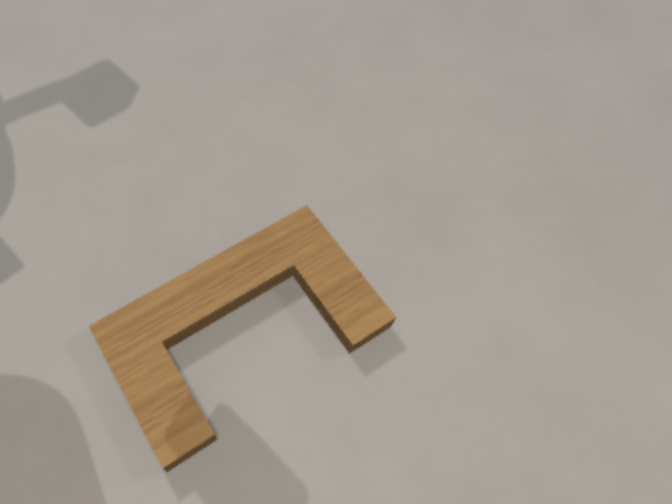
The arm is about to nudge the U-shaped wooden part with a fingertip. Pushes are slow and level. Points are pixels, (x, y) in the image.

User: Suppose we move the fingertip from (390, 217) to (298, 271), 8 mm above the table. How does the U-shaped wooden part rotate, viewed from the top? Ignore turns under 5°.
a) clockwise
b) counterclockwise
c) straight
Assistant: c
